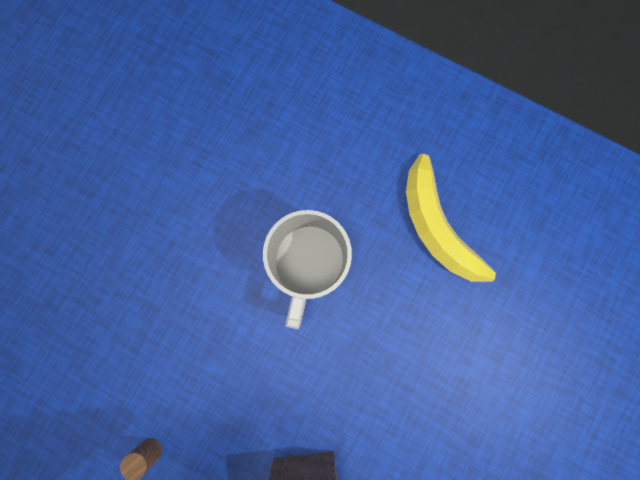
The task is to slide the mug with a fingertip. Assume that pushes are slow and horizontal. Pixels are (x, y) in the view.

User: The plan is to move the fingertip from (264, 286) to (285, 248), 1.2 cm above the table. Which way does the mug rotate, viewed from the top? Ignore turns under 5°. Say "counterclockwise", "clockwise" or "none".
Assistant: clockwise
